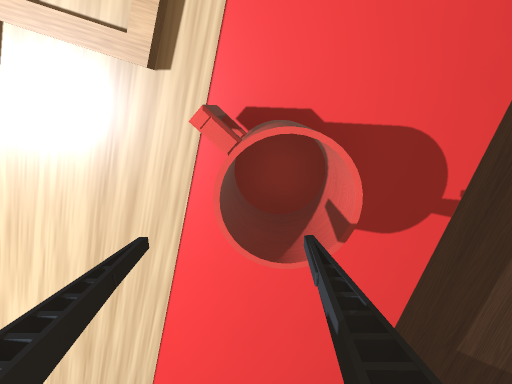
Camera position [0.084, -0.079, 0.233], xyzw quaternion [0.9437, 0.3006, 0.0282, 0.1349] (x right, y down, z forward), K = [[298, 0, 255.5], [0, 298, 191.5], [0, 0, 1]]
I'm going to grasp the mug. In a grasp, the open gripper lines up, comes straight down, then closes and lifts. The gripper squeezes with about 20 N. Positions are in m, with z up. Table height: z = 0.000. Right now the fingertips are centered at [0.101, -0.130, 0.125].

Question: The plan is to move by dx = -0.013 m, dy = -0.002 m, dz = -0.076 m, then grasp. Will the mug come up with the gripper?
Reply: Yes

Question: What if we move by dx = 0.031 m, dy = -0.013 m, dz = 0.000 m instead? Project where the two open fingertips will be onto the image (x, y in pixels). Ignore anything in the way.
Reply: [196, 304] and [342, 303]
